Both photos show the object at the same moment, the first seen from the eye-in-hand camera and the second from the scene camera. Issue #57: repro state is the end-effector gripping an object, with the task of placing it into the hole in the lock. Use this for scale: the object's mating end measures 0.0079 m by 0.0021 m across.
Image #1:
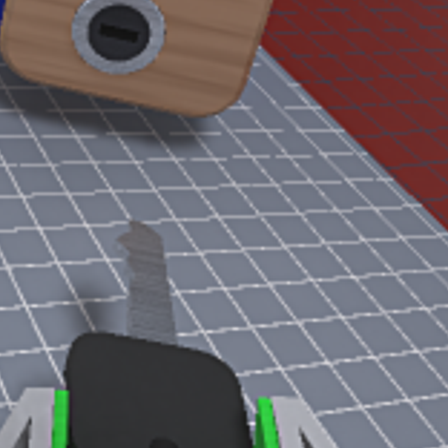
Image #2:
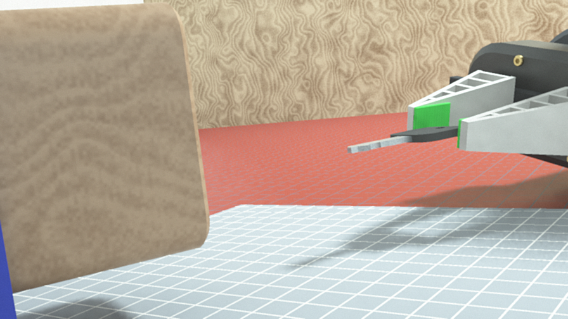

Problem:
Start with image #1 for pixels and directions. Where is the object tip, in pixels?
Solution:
(134, 226)
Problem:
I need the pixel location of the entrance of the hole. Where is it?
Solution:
(118, 33)
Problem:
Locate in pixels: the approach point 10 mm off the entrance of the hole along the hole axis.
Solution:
(119, 54)
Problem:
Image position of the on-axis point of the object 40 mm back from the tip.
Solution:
(156, 413)
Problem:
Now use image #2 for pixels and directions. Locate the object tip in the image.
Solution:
(349, 150)
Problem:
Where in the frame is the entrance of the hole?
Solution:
(178, 182)
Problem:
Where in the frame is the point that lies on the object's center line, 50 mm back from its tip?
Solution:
(444, 130)
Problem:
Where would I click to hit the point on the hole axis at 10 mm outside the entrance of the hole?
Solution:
(207, 176)
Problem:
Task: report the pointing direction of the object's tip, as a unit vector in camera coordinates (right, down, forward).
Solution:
[-0.82, 0.17, -0.54]
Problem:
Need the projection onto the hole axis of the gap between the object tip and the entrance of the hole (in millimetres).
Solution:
68 mm
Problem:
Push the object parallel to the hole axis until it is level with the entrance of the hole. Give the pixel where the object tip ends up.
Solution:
(175, 183)
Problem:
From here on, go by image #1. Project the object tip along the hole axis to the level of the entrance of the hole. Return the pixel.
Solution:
(128, 38)
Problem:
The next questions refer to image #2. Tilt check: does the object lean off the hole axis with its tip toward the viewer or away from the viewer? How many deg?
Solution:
toward, 3°
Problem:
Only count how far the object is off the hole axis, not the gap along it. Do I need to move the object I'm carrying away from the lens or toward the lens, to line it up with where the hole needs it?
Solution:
I need to move it toward the lens.
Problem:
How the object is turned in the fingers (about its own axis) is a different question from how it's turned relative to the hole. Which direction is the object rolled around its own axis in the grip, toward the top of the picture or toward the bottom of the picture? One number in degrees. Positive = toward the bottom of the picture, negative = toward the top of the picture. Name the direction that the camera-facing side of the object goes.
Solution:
-13
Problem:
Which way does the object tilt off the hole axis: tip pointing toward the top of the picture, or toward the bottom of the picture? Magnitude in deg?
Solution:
down, 1°
